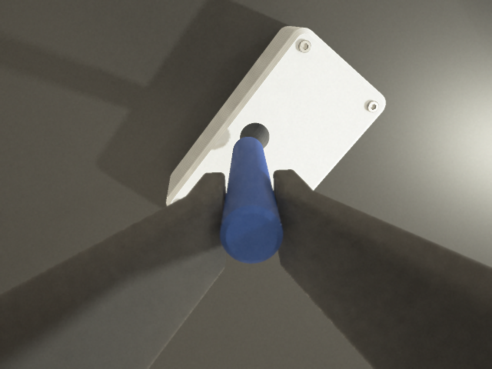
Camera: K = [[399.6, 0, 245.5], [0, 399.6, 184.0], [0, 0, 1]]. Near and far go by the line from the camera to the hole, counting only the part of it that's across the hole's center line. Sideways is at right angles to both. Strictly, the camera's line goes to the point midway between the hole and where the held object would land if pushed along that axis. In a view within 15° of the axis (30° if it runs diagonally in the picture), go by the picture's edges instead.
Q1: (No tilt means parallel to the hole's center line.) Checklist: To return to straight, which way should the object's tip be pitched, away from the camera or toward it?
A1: The tip should be pitched 9° toward the camera.
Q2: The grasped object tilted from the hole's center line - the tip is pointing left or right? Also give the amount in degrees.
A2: Right, 3°
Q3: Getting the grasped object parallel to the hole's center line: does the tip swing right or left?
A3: Left
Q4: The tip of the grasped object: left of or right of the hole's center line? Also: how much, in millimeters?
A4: Left, 4.1 mm
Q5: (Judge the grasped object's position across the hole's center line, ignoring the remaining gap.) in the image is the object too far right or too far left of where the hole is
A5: too far left
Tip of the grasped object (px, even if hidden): (248, 151)
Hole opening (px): (254, 137)
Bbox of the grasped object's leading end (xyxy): [235, 139, 260, 163]
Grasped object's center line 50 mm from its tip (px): (249, 193)
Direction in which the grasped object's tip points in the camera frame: [0.00, -0.27, 0.96]
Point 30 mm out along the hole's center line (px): (268, 165)
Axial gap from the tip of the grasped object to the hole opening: 7.9 mm
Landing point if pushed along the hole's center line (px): (245, 144)
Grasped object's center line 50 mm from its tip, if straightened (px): (273, 217)
